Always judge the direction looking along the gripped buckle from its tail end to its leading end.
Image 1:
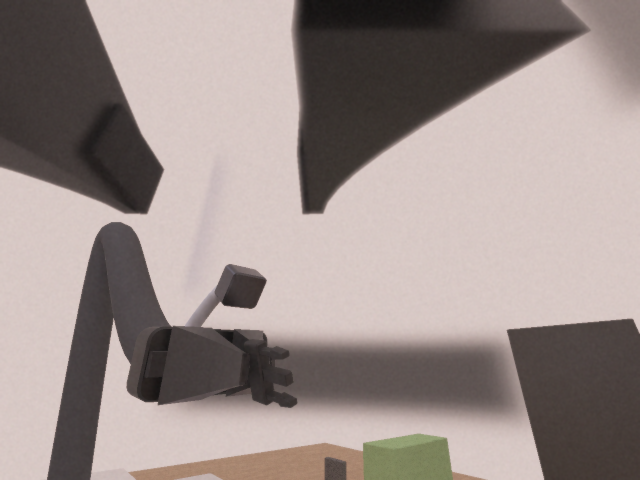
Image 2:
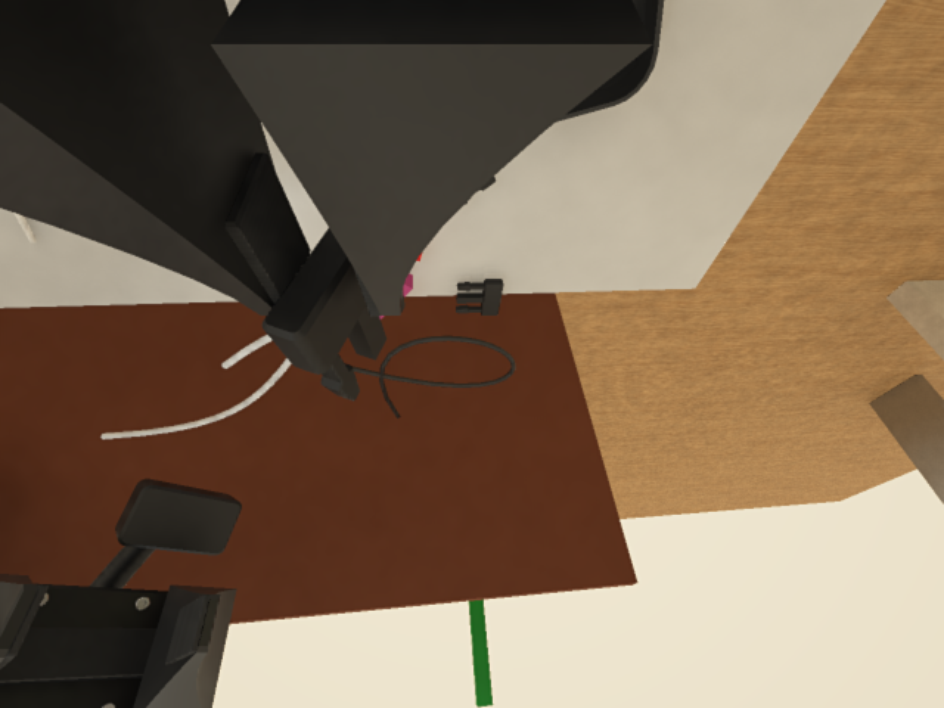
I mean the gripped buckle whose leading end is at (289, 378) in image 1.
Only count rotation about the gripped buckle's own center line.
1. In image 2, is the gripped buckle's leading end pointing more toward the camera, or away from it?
away
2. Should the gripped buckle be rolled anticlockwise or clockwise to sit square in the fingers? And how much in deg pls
anticlockwise, 20.0 degrees
